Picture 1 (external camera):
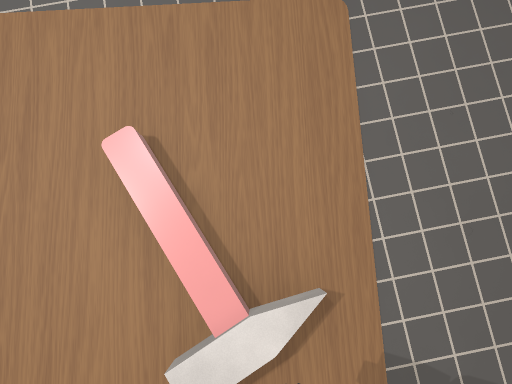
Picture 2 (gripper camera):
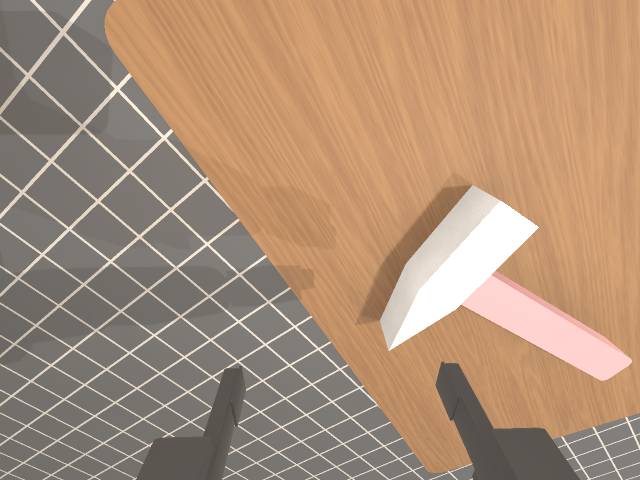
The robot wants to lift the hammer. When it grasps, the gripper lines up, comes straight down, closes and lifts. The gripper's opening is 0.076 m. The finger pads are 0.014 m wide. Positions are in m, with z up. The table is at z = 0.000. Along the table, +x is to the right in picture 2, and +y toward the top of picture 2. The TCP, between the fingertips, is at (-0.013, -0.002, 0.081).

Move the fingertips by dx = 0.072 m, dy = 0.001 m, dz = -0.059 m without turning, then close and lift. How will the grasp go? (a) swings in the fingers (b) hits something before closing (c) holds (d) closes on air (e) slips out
c
